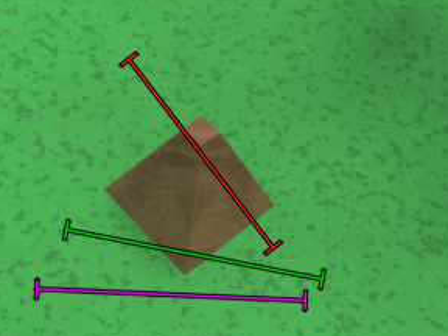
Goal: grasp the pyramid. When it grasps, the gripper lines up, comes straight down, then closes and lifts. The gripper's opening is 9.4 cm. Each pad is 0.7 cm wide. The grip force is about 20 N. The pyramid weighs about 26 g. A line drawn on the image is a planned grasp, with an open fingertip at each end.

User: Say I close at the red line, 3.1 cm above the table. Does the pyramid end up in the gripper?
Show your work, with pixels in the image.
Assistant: Open fingertips: (128, 59) and (273, 247)
Way in: clear.
The fingers overlap it by 1.5 cm from their tips.
Width at the pads: 2.2 cm
Once gripped, the pads press on it about 25° from head-on.
Weight: about 26 g
Center of mass: (192, 178), 0.1 cm horizontally from the middle of where it's gripped
The pads can hold that.
Answer: Yes
